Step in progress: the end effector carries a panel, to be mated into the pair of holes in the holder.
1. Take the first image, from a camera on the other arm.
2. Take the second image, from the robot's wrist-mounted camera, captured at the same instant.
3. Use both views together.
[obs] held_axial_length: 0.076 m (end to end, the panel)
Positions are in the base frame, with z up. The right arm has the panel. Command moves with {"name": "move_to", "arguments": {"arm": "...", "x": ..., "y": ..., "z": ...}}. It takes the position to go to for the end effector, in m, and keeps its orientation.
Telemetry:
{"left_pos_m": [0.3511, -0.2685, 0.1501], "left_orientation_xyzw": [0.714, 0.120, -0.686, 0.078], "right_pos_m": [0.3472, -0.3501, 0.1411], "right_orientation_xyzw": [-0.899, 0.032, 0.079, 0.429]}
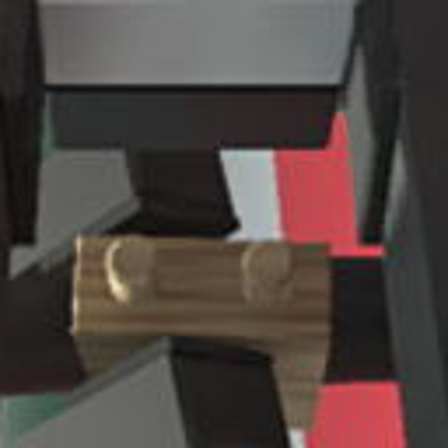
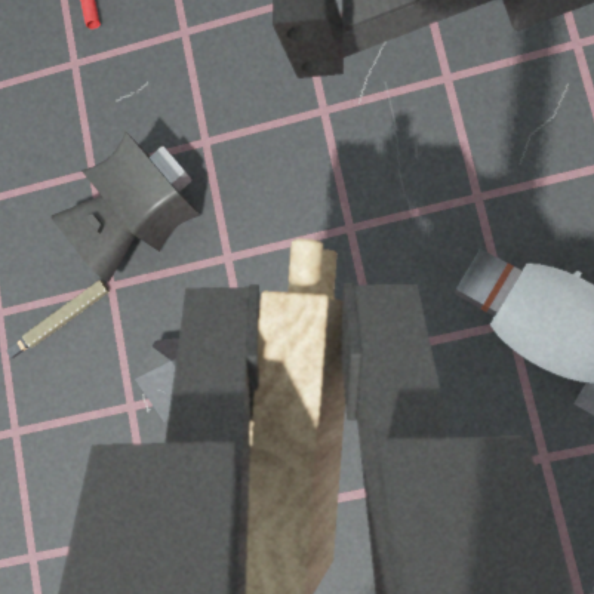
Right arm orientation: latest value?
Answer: [-0.899, 0.032, 0.079, 0.429]
